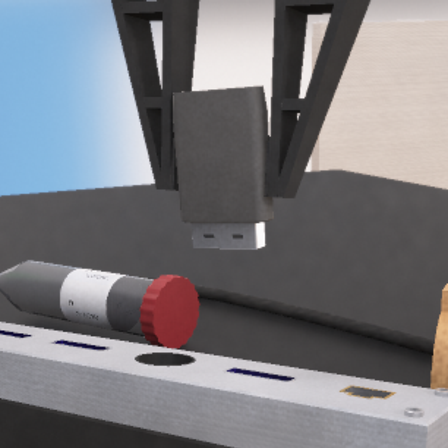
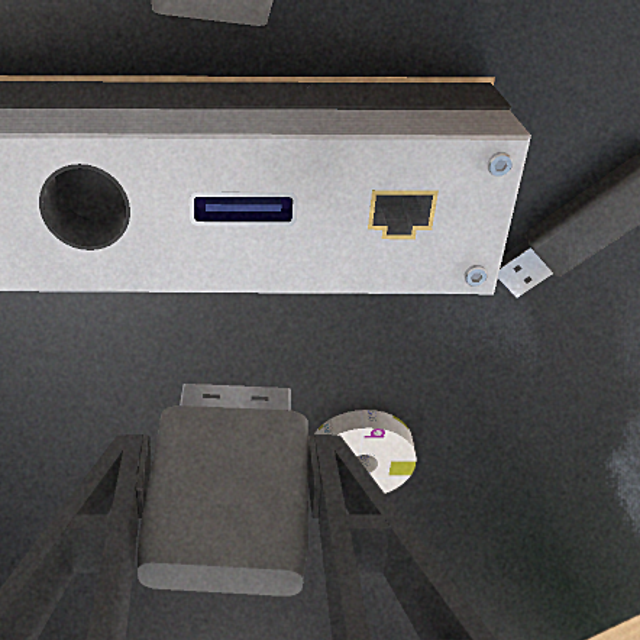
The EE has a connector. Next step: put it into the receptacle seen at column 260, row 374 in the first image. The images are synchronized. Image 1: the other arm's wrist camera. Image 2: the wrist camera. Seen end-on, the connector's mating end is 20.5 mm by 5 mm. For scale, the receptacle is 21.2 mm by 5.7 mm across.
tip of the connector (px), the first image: [228, 247]
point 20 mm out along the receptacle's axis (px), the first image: [262, 308]
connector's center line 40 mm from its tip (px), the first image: [217, 96]
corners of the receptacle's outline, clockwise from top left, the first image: [224, 371], [233, 367], [296, 378], [287, 381]
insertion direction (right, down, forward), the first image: [-0.03, 0.98, 0.21]
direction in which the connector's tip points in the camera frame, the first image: [0.08, 0.96, 0.28]
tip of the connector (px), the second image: [236, 394]
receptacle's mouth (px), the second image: [243, 209]
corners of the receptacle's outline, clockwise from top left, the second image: [193, 196], [293, 197], [291, 222], [194, 221]
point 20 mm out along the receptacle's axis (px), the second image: [243, 251]
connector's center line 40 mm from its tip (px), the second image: [220, 570]
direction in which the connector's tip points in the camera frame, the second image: [0.07, -0.70, 0.71]
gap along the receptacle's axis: 39.6 mm
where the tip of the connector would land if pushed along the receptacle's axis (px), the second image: [237, 292]
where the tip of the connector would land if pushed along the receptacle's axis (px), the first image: [223, 387]
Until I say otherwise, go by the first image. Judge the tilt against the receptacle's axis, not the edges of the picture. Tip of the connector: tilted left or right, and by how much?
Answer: Right by 6.0°
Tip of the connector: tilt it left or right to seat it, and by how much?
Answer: Left by 6.0°
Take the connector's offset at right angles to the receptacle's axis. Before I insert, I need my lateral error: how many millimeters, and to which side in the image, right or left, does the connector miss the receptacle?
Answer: 10.4 mm, left
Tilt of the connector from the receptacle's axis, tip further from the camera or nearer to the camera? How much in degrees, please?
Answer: further, 4.3°
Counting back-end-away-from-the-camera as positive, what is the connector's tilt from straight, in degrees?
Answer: -4.3 degrees
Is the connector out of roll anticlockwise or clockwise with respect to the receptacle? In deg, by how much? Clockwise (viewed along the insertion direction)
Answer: 0.0°
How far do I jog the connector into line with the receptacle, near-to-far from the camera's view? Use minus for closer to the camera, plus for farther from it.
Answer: +17.3 mm
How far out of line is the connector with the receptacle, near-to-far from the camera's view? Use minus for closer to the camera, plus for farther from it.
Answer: -17.3 mm
